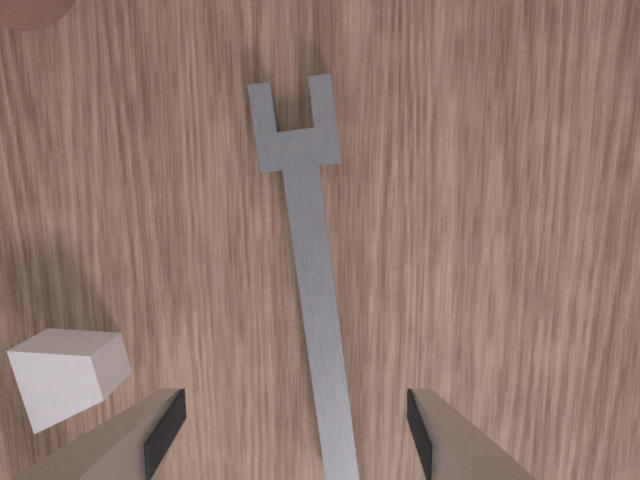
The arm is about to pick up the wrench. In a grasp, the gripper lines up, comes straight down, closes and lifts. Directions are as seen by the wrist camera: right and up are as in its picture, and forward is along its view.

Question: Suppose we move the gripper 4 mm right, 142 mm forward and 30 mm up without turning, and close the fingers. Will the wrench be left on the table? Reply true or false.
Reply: false
